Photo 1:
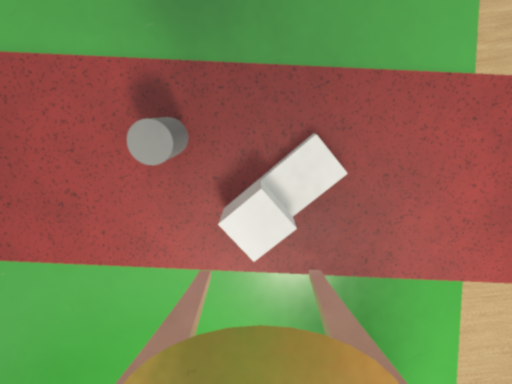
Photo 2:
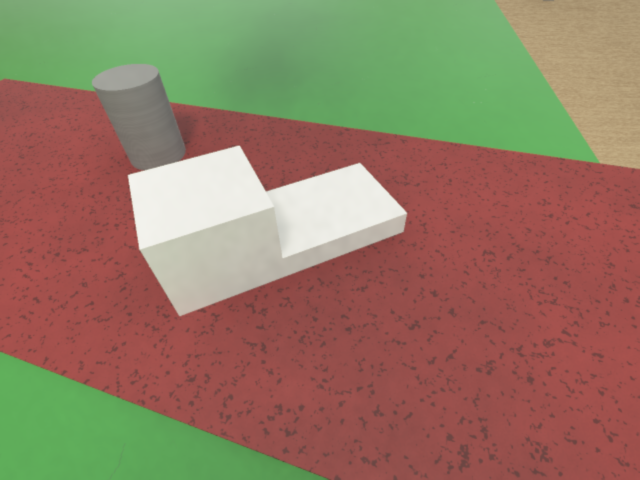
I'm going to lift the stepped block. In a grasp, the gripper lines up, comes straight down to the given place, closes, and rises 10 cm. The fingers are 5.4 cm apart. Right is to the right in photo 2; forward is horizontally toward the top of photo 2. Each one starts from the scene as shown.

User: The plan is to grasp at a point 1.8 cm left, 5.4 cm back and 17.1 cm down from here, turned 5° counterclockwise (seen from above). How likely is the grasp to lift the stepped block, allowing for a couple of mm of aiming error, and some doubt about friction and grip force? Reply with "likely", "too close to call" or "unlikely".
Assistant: unlikely

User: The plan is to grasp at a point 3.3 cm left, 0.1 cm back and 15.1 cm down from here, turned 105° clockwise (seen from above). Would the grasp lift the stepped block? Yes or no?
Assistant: No

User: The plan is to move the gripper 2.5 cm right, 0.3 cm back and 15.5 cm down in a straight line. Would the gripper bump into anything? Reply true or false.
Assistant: true
